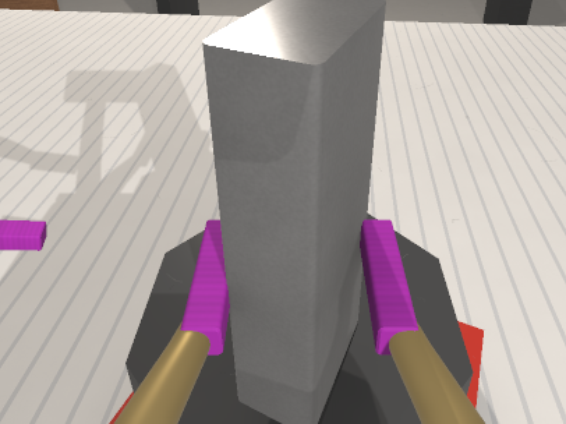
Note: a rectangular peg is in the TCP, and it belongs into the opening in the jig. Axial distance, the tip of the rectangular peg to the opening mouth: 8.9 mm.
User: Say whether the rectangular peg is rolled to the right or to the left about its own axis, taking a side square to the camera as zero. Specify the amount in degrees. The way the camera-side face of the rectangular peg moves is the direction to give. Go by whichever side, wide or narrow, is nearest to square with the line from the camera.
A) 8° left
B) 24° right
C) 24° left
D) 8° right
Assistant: C

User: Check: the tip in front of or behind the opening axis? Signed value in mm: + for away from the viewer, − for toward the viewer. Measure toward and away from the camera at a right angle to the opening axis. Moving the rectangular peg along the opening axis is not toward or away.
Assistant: -5.7

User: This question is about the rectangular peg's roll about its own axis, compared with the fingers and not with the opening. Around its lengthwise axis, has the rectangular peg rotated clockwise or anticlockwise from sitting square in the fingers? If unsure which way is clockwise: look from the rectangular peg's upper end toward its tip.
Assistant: Clockwise

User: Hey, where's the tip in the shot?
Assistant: (302, 355)

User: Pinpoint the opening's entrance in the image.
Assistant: (305, 355)

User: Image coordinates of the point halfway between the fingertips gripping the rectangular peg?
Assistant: (299, 230)

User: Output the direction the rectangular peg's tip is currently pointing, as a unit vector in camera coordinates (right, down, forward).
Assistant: [0.00, 0.89, 0.46]

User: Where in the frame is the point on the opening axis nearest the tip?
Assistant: (305, 336)

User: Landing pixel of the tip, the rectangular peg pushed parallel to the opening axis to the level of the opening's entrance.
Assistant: (302, 374)
